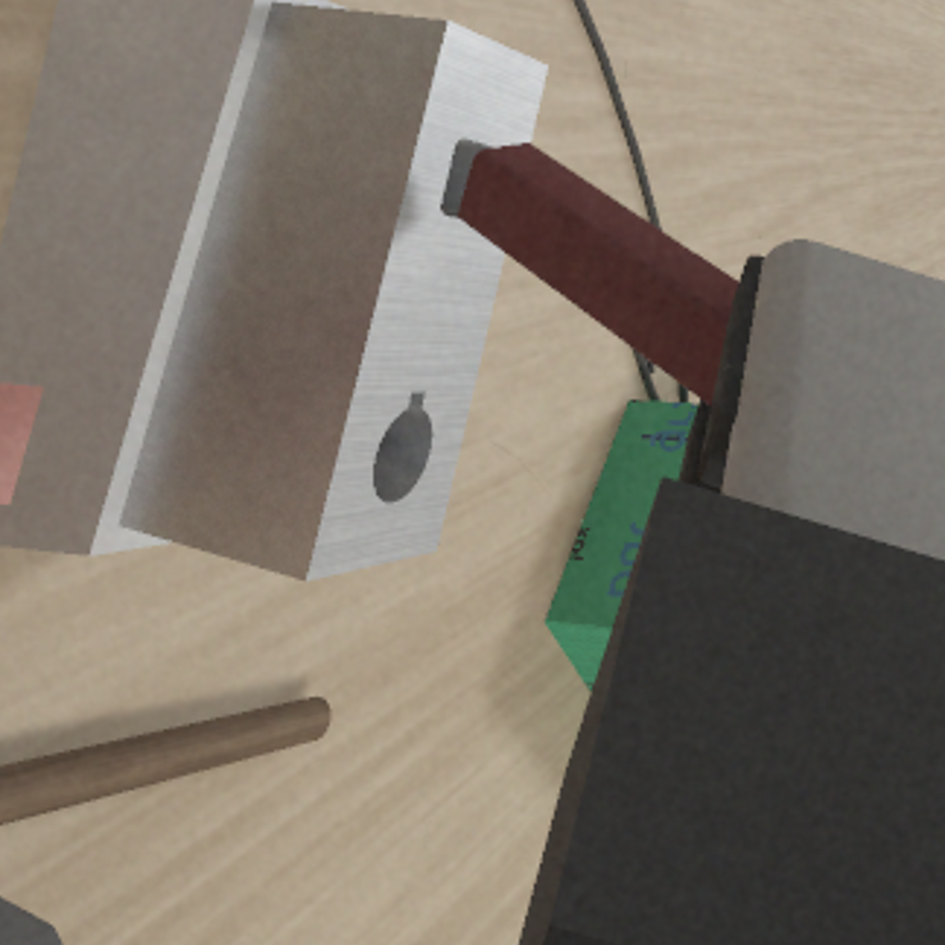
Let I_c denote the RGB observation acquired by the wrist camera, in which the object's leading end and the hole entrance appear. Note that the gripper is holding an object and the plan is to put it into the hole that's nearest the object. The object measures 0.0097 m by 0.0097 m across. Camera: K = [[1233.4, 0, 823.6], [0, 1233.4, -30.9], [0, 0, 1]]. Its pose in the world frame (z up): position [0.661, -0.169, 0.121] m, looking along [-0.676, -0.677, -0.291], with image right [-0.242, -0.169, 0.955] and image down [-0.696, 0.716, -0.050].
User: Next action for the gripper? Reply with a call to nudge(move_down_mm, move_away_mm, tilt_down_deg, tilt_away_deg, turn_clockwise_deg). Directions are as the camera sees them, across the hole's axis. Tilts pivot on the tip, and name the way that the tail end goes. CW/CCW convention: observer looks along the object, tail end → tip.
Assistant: nudge(0.4, 6.5, -20, 9, 20)
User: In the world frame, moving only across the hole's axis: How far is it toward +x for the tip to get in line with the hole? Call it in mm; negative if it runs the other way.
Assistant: -6
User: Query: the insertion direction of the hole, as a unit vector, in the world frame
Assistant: [0.06, -0.12, -0.99]
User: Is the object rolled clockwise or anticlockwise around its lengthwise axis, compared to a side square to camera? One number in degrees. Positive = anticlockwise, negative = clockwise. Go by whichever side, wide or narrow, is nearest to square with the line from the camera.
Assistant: 32
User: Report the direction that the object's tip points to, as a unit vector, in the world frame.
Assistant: [0.09, -0.48, -0.87]
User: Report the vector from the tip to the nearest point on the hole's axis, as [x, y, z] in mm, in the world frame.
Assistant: [-5.9, -2.9, 0.0]
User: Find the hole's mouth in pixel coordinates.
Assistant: [469, 180]
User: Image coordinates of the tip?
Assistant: [496, 181]
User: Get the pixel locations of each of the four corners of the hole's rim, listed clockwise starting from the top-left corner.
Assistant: [457, 135], [499, 148], [481, 223], [438, 214]
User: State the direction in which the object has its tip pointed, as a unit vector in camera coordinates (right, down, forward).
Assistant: [-0.78, -0.36, 0.52]
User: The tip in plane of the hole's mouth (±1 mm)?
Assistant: no
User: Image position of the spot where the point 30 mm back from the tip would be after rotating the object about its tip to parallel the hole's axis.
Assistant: [717, 215]
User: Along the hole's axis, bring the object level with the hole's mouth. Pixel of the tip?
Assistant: [441, 172]
